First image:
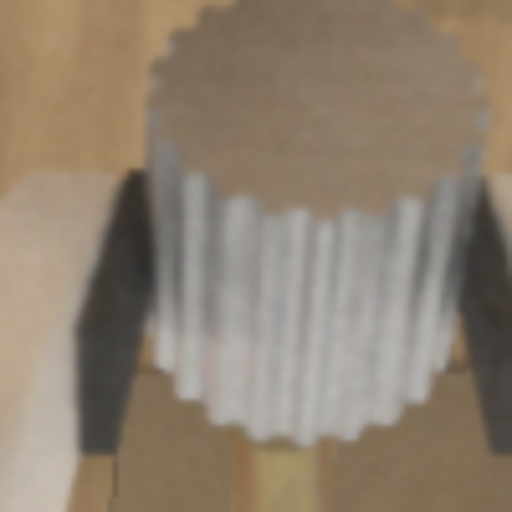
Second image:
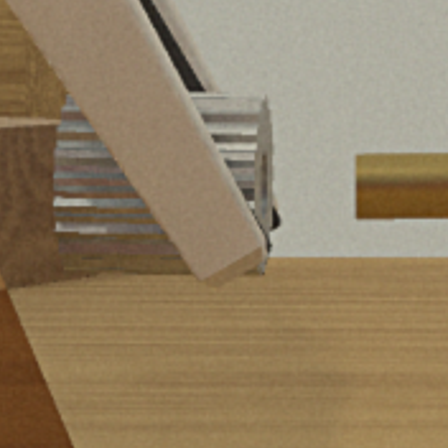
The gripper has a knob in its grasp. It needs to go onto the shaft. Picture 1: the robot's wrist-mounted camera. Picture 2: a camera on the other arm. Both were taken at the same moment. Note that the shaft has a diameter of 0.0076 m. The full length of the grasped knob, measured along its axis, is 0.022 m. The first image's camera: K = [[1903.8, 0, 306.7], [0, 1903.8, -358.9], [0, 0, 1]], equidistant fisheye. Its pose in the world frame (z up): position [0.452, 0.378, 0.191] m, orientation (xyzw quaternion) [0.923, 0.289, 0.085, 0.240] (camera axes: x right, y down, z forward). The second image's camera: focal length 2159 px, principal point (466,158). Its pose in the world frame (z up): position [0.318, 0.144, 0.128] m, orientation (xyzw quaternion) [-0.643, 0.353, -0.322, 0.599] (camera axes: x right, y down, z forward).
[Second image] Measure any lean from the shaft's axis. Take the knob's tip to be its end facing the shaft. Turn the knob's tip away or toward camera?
away
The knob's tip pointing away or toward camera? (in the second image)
toward
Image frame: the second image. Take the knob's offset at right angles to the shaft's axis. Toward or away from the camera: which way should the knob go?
Toward the camera
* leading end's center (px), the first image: (300,322)
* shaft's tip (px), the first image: (281,412)
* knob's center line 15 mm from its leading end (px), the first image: (312,173)
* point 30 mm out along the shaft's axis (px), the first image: (277,115)
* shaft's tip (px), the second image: (355,186)
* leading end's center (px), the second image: (264,185)
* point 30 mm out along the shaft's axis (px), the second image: (89,189)
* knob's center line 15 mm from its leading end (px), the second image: (132,183)
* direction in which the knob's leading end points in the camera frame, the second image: [1.00, 0.02, -0.01]
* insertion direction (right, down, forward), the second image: [1.00, -0.01, 0.04]
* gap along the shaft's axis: 10.4 mm
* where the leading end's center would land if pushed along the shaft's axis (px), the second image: (355,184)
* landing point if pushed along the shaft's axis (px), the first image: (300,413)
